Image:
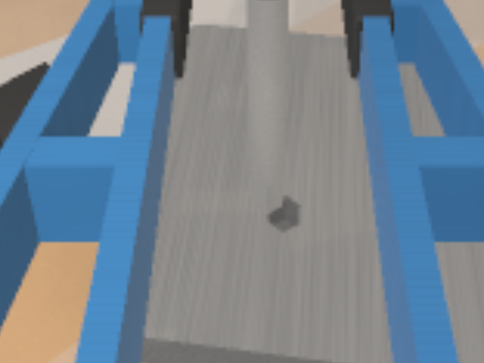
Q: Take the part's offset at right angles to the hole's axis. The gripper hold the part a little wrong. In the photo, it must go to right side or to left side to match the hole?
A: Right side
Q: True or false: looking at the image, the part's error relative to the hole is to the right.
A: False
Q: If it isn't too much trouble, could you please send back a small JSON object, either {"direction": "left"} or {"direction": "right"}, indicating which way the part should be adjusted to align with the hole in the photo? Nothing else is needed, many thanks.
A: {"direction": "right"}
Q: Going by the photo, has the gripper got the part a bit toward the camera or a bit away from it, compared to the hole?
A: A bit toward the camera, 6.7 mm.
